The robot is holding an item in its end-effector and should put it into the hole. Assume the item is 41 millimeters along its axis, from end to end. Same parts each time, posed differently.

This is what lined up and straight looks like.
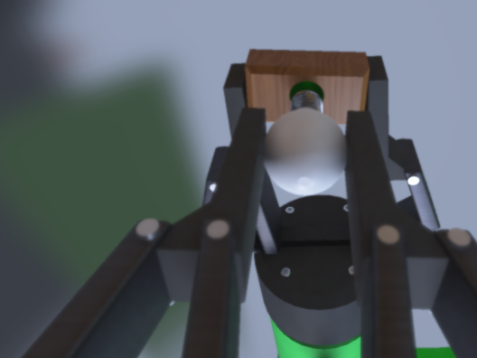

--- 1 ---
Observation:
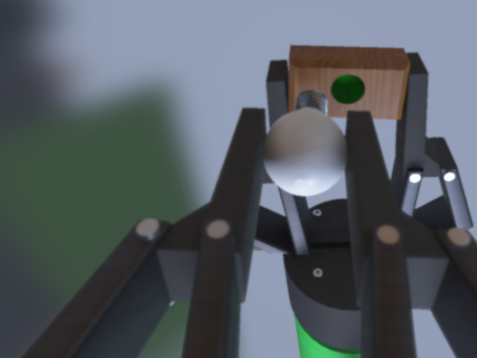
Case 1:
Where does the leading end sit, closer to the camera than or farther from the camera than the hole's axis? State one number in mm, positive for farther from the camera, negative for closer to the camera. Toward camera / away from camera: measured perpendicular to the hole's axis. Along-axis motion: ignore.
-1.4

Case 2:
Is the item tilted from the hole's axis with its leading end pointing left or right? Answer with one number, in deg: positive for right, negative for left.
5

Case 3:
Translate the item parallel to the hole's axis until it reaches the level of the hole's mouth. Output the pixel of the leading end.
(312, 89)

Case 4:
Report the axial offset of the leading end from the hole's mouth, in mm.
9.1 mm

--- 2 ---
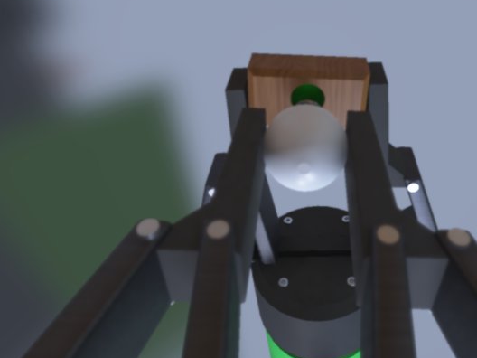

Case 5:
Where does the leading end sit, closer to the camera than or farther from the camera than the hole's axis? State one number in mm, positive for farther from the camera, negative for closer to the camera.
3.0

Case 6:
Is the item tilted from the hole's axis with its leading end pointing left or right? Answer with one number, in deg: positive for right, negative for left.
1

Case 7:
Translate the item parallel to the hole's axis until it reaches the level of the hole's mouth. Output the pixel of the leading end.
(307, 105)

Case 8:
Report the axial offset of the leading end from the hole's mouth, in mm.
6.0 mm

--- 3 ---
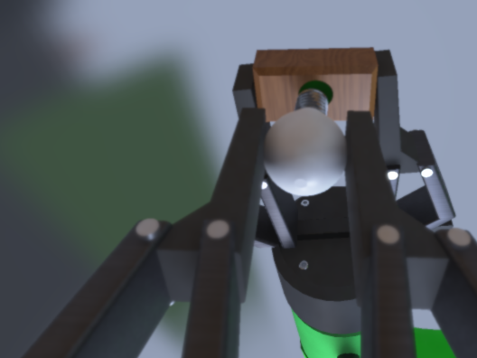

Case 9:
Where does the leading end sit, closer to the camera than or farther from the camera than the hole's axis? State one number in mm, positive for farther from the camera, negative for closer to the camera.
-0.5

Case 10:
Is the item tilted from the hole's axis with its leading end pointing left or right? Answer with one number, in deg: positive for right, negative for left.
4

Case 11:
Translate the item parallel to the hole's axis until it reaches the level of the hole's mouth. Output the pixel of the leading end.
(312, 93)

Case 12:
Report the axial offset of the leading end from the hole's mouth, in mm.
4.8 mm

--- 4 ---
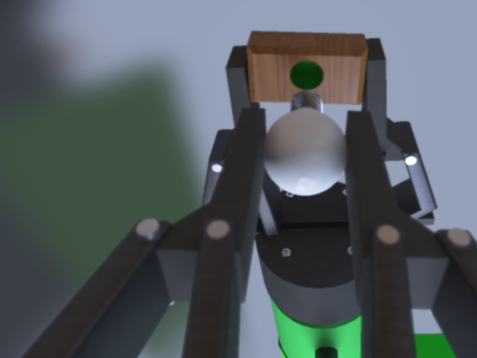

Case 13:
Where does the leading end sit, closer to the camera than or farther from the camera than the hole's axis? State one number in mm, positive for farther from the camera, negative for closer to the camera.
4.0

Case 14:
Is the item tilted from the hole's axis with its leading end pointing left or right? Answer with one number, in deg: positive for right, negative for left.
0

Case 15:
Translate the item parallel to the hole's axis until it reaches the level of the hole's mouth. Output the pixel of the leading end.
(307, 84)

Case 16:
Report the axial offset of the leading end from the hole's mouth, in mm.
12.9 mm

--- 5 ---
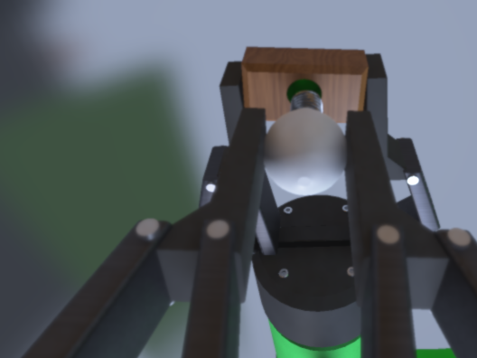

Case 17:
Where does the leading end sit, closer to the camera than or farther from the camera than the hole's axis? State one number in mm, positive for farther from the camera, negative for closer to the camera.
2.0

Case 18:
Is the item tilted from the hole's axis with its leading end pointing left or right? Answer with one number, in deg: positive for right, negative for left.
0

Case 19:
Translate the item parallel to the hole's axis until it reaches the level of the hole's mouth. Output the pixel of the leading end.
(306, 98)

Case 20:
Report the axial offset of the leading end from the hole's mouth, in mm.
2.8 mm

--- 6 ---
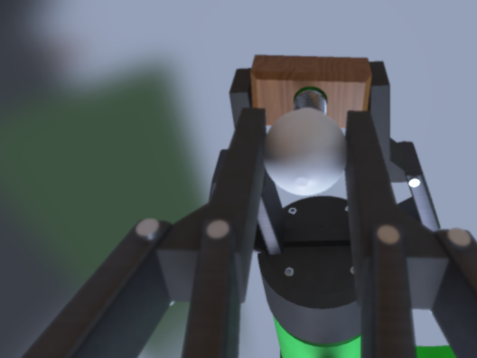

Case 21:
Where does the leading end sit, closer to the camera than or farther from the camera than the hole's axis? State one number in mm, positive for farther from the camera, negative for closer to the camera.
-4.1

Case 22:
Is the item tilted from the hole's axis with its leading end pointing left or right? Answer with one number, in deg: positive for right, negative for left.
3

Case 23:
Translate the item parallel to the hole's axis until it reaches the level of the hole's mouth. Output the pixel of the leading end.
(310, 92)

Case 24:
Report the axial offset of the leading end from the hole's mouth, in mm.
7.3 mm

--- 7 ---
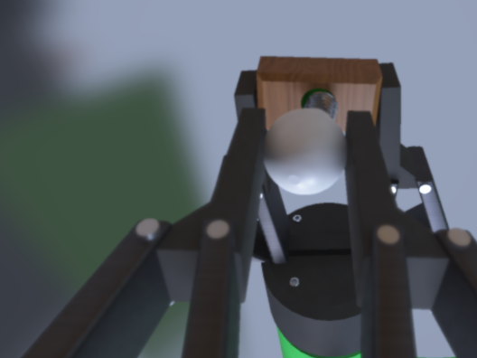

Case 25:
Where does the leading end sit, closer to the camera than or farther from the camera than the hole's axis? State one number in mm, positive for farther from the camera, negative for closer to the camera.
-1.1

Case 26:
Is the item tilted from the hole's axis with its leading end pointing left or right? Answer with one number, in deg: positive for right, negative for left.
13

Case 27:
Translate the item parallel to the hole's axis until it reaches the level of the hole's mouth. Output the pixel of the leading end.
(322, 100)

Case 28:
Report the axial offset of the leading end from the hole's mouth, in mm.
2.4 mm
